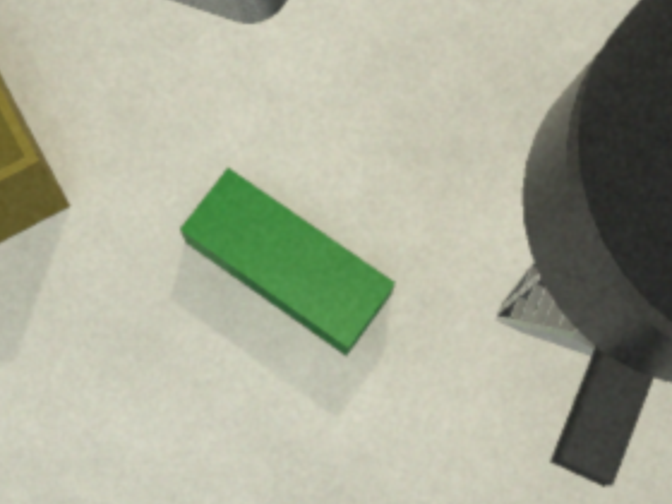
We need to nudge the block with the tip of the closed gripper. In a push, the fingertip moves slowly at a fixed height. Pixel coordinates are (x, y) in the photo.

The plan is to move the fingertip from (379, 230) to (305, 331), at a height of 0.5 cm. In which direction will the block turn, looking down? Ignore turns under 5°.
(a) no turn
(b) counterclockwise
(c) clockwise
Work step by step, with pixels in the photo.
In the photo, it goes mostly down.
The center of mass is at (287, 262).
The push's line passes right of the center of mass.
Pushing down, right of the center of mass, turns it clockwise.
Answer: c
